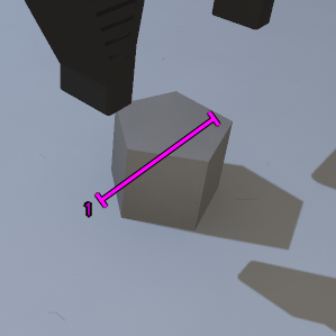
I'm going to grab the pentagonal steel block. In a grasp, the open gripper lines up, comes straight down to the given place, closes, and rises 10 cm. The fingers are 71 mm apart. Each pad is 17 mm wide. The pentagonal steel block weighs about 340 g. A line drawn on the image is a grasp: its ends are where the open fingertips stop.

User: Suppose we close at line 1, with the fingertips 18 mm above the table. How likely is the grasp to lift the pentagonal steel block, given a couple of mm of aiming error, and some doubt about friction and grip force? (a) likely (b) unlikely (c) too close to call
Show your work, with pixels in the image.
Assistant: Open fingertips: (101, 200) and (213, 118)
Way in: clear.
The fingers overlap it by 15 mm from their tips.
Width at the pads: 42 mm
Once gripped, the pads press on it head-on.
Weight: about 340 g
Center of mass: (166, 158), 2 mm horizontally from the middle of where it's gripped
The pads can hold that.
Answer: a
